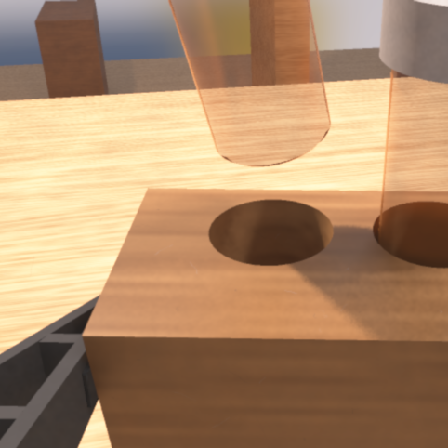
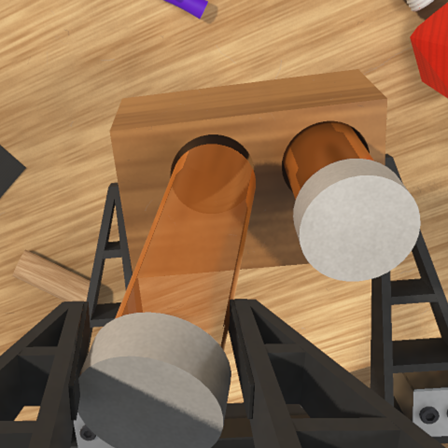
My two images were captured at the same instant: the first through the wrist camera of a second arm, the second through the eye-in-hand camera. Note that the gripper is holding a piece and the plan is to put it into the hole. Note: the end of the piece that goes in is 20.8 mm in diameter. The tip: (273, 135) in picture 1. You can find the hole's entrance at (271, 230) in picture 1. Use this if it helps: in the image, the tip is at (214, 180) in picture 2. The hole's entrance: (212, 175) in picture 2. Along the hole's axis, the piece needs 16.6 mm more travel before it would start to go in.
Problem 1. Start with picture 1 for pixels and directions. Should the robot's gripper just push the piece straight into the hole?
Not yet. Tilt the piece's rear end 11° right and 7° away from the camera, pivoting on its tip. Shift the piece 0.0010 m left and 0.0048 m towards the camera. Then push it straight in.
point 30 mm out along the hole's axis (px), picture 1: (265, 69)
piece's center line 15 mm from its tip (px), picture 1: (253, 55)
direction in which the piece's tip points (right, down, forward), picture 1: [0.17, 0.71, 0.68]
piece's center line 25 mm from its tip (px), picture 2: (198, 235)
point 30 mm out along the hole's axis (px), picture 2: (214, 219)
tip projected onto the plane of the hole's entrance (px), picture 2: (212, 158)
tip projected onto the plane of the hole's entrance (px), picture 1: (276, 216)

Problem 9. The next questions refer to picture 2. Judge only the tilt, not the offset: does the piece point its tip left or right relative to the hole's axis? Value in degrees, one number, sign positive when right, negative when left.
10

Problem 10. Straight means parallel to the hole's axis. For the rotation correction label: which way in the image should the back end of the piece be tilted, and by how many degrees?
Right, 10°

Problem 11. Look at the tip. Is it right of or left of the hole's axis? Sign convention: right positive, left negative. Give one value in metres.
0.0005

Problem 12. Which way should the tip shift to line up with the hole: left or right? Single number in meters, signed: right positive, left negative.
-0.0005
